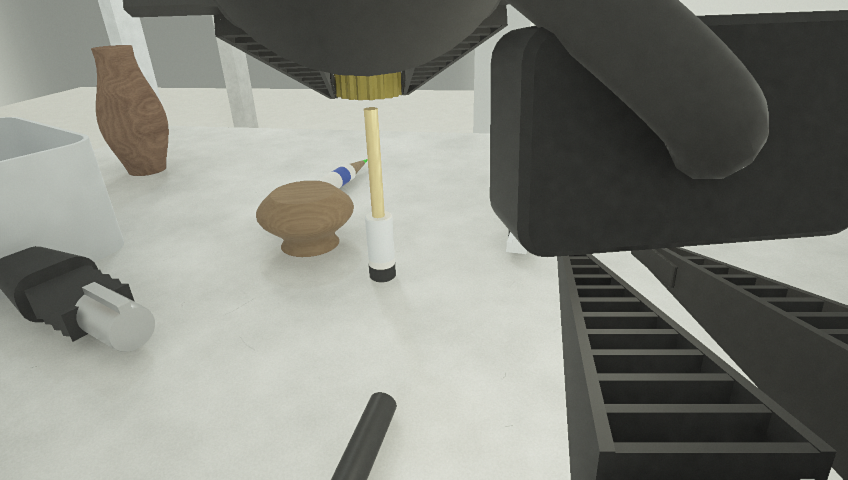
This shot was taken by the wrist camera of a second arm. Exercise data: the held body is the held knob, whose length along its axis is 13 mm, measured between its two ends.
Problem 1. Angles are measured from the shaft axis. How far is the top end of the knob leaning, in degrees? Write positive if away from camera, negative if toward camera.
+2°
